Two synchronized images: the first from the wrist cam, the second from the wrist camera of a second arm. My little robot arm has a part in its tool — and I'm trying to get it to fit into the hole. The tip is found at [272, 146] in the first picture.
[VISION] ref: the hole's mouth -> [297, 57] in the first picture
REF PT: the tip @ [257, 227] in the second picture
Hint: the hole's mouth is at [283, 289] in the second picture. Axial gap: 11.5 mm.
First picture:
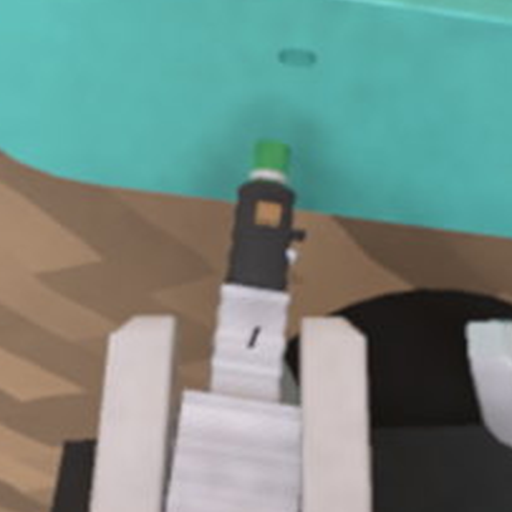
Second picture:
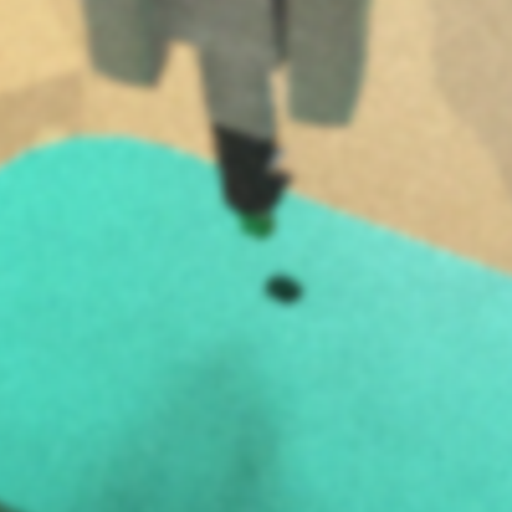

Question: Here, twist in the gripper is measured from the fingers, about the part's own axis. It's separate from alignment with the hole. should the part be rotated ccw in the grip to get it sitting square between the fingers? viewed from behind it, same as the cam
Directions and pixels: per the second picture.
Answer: yes
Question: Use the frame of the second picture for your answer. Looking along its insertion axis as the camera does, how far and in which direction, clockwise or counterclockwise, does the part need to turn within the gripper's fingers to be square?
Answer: It needs to turn 10° counterclockwise in the fingers.
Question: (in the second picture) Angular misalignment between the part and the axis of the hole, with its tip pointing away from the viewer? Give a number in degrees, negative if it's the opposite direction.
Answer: -1
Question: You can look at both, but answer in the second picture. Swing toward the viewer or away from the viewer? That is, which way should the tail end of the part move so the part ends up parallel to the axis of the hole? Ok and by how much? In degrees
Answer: 1° toward
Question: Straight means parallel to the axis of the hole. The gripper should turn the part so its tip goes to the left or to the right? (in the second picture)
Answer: So the tip goes to the left.
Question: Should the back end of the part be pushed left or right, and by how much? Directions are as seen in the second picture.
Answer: Right, 3°
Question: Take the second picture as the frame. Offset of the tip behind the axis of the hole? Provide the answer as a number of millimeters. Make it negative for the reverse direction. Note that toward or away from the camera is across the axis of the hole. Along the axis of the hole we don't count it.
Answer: 0
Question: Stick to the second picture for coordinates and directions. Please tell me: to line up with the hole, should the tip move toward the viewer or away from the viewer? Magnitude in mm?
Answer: 0 mm
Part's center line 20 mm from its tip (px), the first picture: [251, 325]
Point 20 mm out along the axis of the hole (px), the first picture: [290, 217]
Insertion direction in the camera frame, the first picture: [0.03, -0.76, 0.64]
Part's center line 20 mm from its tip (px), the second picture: [238, 96]
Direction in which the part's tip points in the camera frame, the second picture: [0.02, 0.61, 0.79]
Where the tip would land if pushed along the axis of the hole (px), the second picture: [261, 287]
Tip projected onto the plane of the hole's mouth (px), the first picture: [277, 59]
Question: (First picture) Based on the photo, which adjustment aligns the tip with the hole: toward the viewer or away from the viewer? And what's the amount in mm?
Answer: 0 mm
